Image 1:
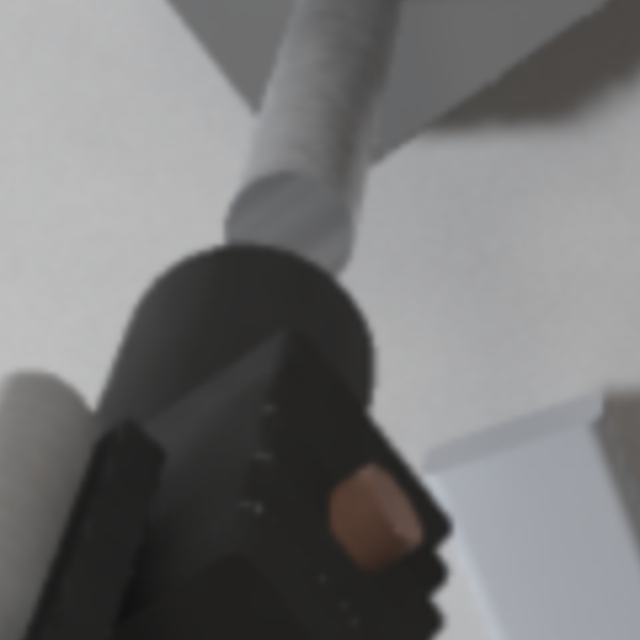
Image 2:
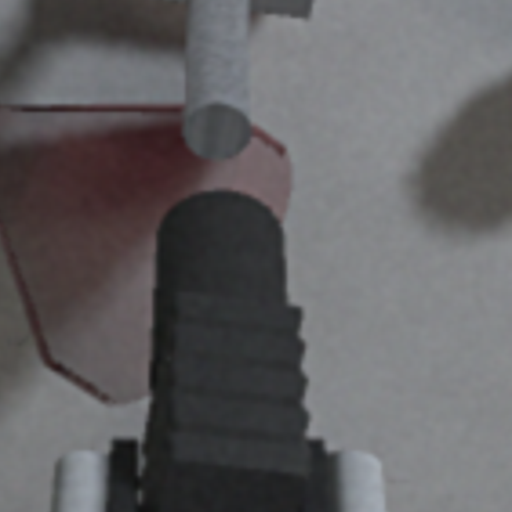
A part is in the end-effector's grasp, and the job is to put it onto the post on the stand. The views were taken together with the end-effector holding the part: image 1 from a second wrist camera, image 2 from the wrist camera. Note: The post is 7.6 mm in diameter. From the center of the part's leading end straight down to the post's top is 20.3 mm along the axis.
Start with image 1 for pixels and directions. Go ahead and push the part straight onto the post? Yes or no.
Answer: Yes. It's lined up and straight, so push it straight on.
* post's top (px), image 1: (289,235)
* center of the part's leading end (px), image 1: (250,362)
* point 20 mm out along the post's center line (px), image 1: (254,364)
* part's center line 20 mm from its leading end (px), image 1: (205,527)
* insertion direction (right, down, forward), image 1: [0.06, -0.49, 0.87]
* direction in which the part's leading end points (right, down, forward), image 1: [0.06, -0.49, 0.87]
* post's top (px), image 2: (217,132)
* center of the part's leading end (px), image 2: (220,240)
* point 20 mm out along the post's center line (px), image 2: (217,239)
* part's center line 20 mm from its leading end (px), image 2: (220,369)
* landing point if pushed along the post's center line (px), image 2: (220,131)
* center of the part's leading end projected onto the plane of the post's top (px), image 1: (285,232)
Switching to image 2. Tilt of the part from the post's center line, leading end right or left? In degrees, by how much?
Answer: 0.0 degrees
